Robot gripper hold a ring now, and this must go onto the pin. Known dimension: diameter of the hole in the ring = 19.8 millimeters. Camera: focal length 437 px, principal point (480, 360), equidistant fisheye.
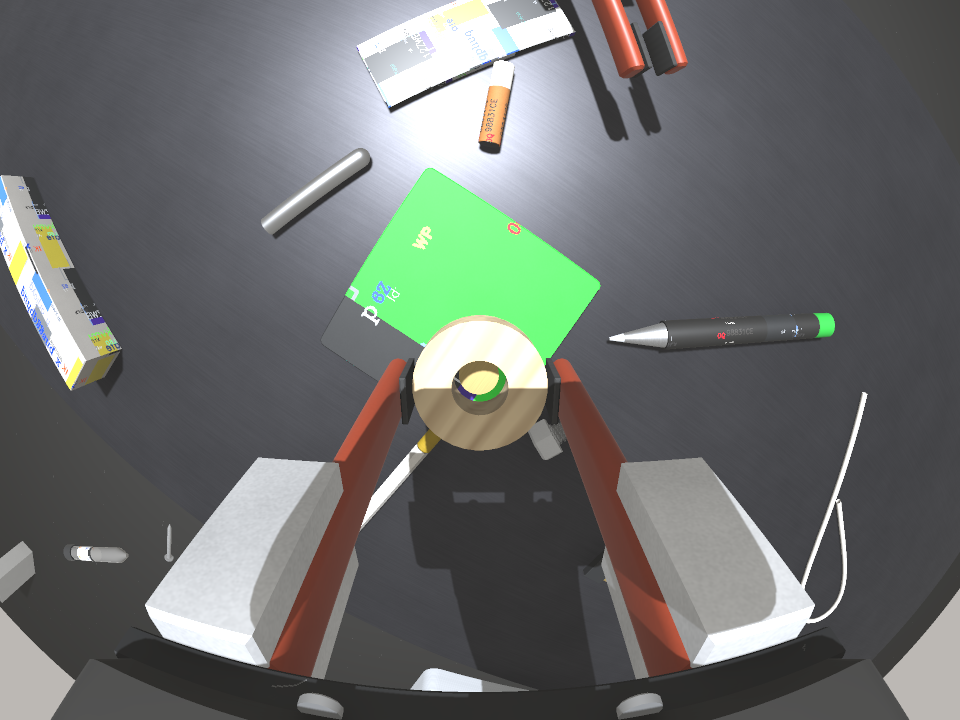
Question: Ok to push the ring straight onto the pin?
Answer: Yes. It's lined up and straight, so guide it straight on.
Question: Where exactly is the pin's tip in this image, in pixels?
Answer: (478, 375)
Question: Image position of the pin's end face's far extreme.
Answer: (478, 394)
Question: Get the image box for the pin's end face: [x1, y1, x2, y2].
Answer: [458, 355, 498, 394]
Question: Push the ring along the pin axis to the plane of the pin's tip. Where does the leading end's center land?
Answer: (479, 372)
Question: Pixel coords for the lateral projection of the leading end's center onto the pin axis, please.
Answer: (478, 380)
